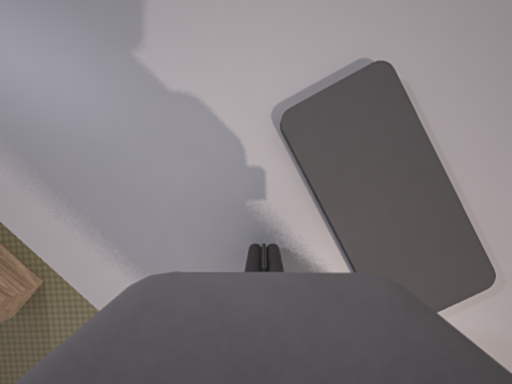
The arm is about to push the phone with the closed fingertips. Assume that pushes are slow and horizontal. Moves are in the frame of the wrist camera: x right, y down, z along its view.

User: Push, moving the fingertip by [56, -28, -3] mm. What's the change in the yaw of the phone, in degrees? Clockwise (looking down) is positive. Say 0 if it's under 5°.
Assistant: 0

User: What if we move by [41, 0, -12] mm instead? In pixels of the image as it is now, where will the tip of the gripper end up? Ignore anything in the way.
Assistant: [340, 265]
